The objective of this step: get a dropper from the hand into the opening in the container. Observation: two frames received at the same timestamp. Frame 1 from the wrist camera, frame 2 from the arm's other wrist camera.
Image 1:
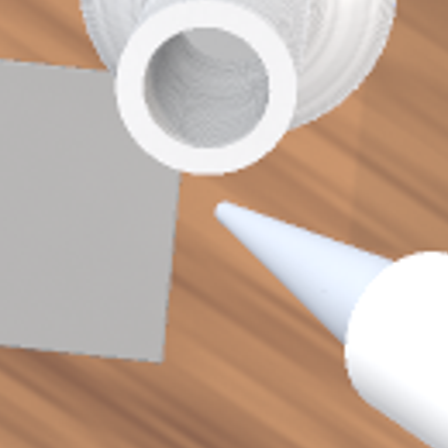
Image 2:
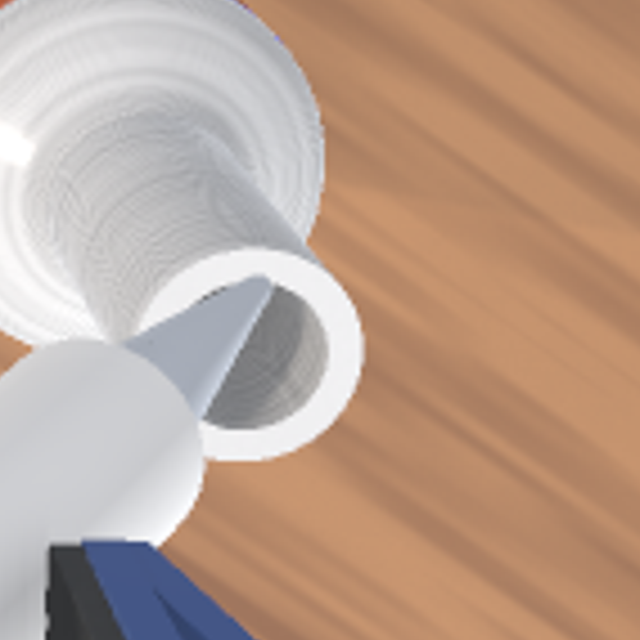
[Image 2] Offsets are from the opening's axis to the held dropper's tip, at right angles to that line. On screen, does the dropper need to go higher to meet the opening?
No
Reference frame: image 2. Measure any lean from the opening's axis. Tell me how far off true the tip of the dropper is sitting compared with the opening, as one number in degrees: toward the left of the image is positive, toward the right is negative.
-32°
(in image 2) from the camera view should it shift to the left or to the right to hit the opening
to the right
